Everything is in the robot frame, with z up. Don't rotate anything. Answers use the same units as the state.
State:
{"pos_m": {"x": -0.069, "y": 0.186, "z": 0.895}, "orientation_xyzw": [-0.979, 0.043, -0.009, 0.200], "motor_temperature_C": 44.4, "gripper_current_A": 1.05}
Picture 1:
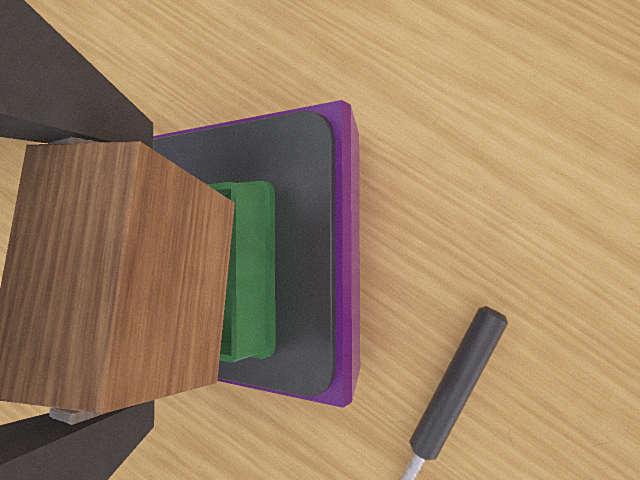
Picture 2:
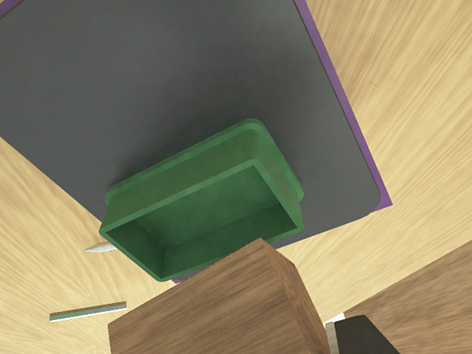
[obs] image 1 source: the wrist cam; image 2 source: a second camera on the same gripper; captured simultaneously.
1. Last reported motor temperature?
44.4 C
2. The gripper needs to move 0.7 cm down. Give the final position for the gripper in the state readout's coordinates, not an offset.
{"x": -0.069, "y": 0.186, "z": 0.888}
